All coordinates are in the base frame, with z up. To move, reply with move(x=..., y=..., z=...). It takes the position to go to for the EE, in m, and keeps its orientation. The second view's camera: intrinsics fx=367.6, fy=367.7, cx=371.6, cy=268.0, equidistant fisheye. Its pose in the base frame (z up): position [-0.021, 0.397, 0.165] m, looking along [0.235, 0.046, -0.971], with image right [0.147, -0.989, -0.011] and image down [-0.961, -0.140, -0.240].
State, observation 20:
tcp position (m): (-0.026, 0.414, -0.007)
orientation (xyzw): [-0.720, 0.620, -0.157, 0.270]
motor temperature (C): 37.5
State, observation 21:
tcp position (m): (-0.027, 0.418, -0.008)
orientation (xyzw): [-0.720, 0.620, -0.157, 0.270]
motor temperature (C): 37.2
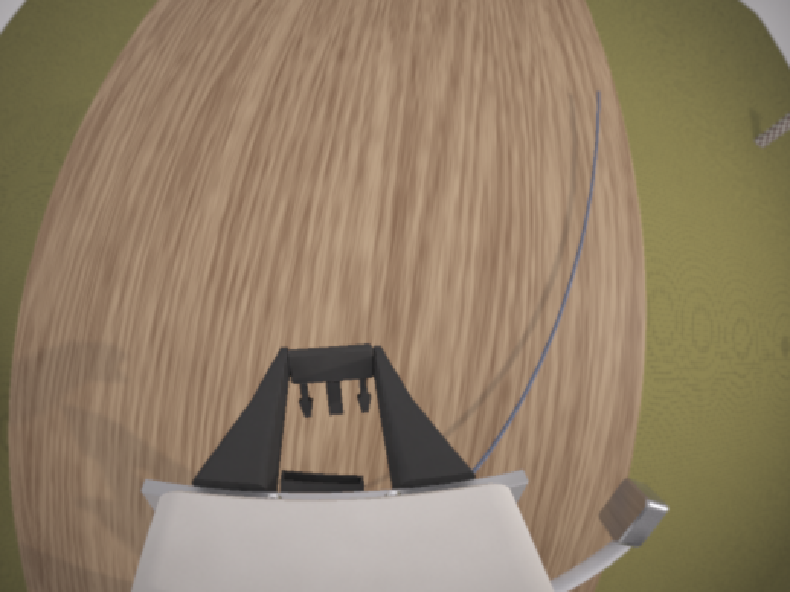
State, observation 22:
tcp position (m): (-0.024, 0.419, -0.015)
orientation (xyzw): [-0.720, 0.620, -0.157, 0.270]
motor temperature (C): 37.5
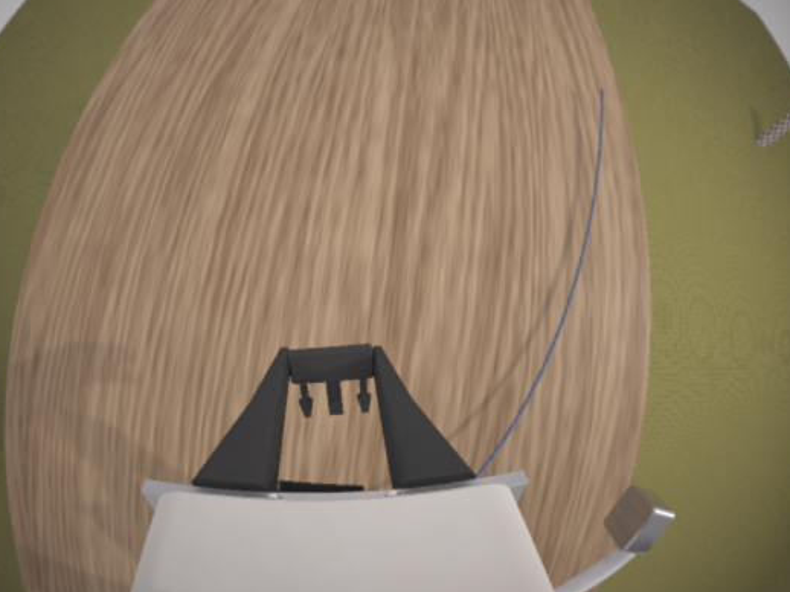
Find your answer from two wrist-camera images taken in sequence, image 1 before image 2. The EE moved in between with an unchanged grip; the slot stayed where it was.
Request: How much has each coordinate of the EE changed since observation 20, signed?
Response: (0.002, 0.005, -0.008)

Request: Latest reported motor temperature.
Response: 37.5 C

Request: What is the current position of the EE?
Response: (-0.024, 0.419, -0.015)
